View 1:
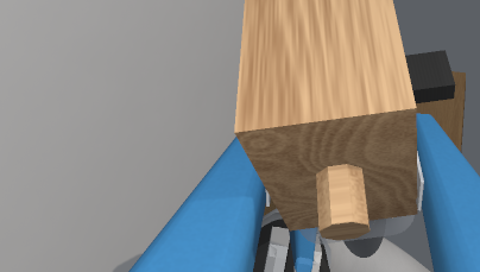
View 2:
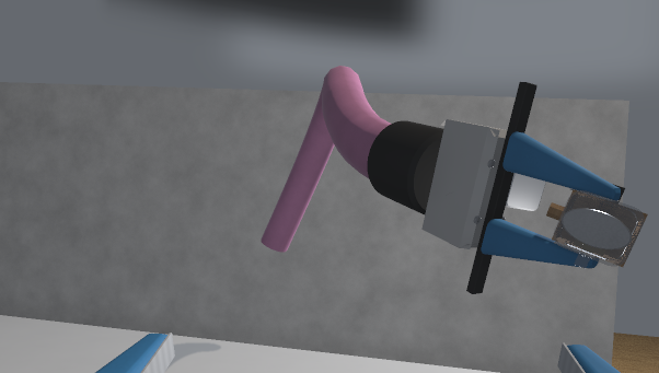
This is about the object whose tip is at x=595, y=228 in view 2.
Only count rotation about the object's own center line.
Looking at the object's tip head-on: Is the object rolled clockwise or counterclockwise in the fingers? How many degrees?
6° clockwise
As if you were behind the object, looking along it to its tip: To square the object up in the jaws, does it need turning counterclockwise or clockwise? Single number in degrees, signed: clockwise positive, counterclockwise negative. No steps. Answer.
6
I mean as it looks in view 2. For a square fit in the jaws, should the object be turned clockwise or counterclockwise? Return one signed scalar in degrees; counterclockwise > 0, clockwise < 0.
6
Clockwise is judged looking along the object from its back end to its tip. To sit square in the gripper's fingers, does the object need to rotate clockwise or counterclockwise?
clockwise
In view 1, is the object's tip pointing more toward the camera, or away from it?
away
